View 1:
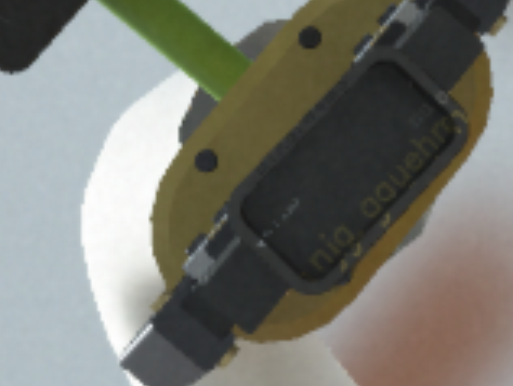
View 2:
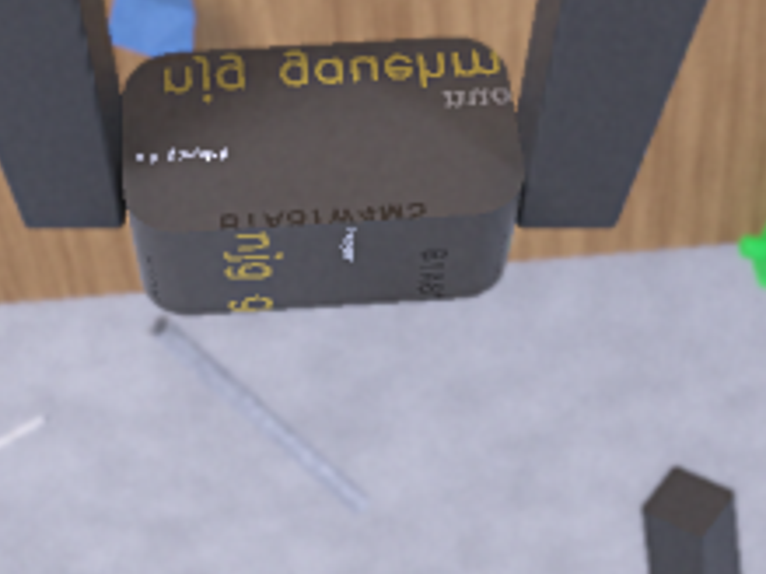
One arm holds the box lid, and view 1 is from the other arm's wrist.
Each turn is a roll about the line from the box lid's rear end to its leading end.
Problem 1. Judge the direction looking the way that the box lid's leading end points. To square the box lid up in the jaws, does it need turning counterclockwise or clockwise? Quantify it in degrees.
clockwise, 4.1°
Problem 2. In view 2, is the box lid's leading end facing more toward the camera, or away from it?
away
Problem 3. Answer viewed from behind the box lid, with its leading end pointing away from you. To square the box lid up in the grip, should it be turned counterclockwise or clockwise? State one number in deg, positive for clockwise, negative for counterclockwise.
4.1
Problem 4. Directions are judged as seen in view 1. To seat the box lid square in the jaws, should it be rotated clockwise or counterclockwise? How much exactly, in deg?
counterclockwise, 4.1°
